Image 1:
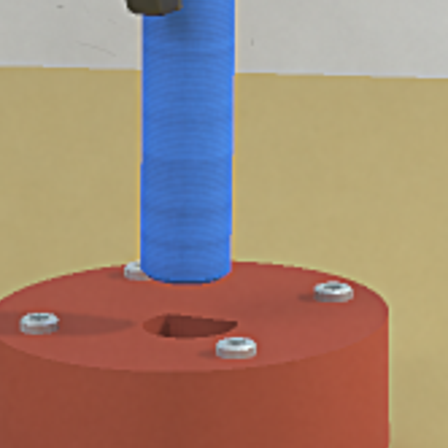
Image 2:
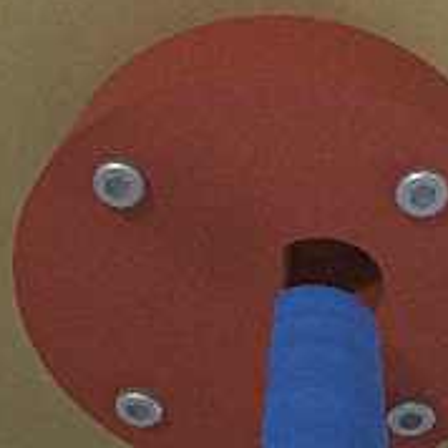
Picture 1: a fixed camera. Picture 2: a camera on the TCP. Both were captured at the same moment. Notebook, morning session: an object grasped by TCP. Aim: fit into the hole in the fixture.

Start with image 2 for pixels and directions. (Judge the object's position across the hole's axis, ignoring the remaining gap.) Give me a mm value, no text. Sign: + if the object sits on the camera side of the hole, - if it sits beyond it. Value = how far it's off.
-1

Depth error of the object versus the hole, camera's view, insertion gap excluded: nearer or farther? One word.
farther

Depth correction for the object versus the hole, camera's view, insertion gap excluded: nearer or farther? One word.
nearer

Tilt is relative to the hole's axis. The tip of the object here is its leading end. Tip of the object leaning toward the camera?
No

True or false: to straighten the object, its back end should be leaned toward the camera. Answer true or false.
false

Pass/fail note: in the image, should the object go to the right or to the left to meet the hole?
To the right

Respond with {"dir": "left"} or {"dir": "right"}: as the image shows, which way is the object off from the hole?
{"dir": "left"}
